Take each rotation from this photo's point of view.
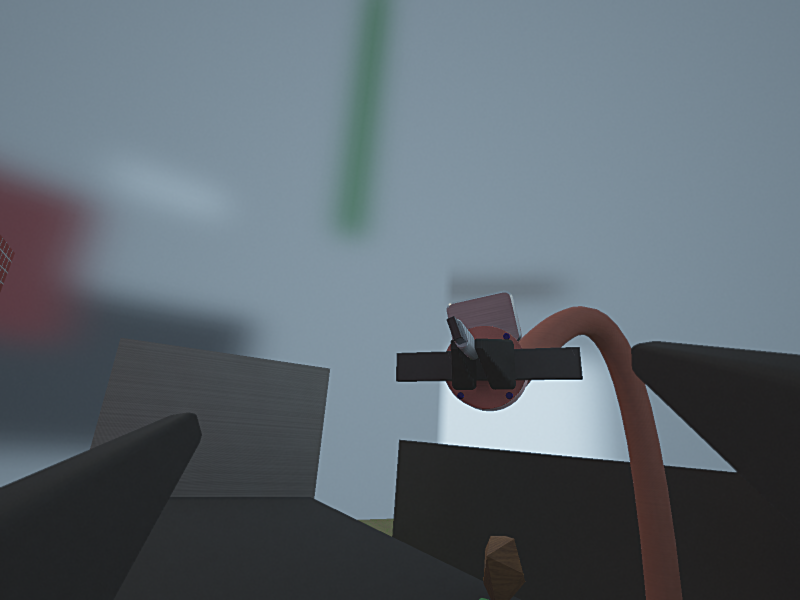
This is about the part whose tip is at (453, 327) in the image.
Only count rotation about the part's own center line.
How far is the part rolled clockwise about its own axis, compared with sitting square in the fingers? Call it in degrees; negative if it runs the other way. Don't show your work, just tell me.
-19
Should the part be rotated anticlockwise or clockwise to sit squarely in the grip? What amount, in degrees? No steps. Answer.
Clockwise, 19°
